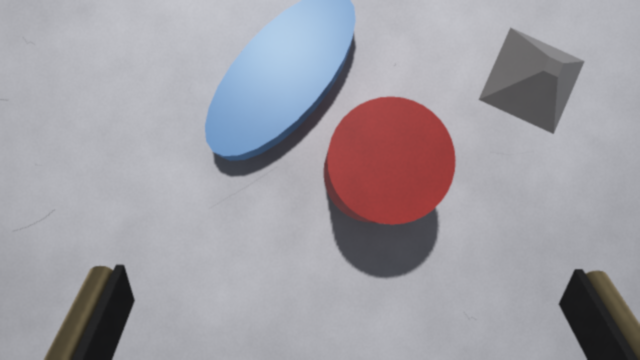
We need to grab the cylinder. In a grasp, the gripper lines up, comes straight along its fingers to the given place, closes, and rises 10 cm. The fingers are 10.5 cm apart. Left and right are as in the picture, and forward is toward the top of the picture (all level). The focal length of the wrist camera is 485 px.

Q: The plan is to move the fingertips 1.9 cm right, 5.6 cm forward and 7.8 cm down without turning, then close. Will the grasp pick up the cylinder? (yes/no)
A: yes

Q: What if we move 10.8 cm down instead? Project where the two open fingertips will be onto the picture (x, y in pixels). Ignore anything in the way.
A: (217, 250) and (444, 253)

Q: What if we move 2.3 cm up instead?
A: (85, 298) and (628, 302)

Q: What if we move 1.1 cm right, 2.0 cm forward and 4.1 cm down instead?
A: (211, 201) and (530, 205)

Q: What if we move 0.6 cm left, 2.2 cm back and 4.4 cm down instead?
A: (161, 333) and (480, 335)

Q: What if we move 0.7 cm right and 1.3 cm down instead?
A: (176, 275) and (567, 279)

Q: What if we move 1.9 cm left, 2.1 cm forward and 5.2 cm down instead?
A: (131, 202) and (432, 206)

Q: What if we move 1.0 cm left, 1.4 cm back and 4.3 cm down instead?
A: (145, 307) and (467, 310)
